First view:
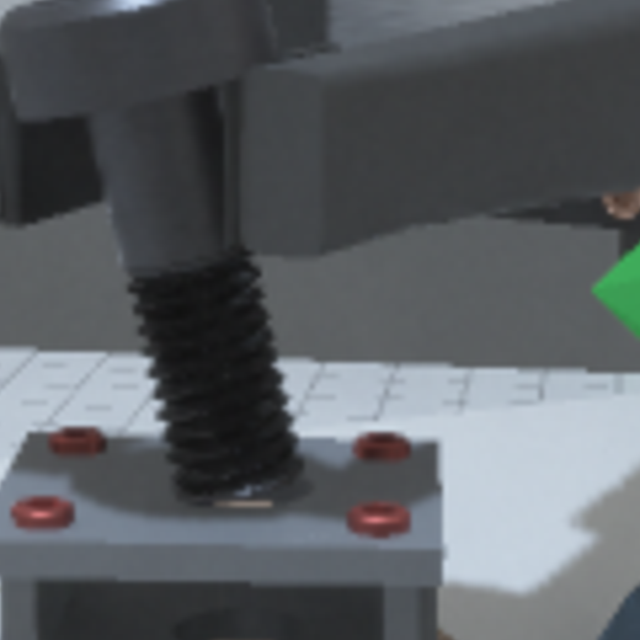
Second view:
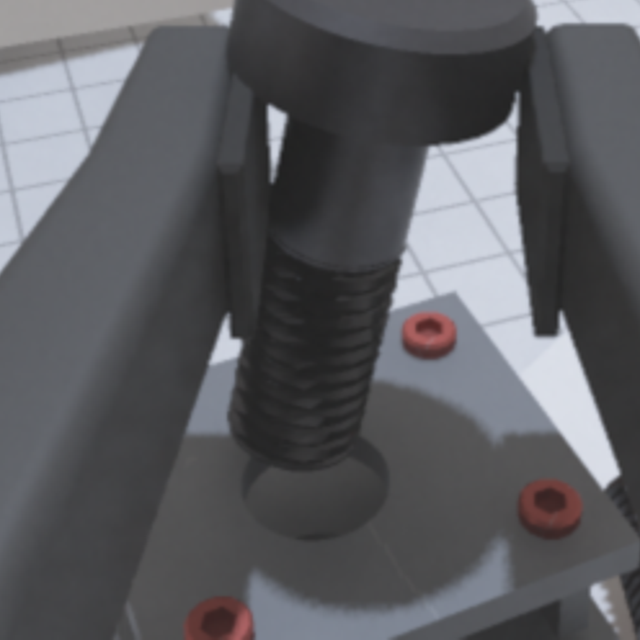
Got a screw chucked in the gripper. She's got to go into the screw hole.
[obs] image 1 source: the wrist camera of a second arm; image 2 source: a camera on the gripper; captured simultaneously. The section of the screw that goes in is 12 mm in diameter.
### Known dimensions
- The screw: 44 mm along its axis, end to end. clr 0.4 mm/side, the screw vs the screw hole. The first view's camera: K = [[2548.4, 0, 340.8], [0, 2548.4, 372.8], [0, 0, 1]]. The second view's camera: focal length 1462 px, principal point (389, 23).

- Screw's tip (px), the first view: (241, 484)
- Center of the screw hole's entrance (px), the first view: (243, 486)
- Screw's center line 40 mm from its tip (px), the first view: (137, 37)
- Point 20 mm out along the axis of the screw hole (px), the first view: (243, 268)
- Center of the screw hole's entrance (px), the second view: (315, 481)
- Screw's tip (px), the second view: (292, 427)
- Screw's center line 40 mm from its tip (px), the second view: (382, 21)
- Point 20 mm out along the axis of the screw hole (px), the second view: (307, 300)
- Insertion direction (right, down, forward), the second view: [0.01, 0.87, 0.50]
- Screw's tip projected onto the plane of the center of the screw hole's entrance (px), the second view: (292, 441)
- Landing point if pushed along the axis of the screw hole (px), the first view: (241, 502)

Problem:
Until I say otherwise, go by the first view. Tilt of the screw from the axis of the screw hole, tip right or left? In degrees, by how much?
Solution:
Right, 13°

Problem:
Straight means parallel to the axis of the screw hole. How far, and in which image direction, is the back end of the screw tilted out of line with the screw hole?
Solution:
13° to the left

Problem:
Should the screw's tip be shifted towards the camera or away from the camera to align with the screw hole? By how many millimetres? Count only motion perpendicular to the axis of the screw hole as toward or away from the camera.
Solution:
Away, 5.1 mm

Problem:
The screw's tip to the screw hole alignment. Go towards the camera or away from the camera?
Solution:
Away

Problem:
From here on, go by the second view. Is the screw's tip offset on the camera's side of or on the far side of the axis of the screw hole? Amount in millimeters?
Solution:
Far side, 4.7 mm
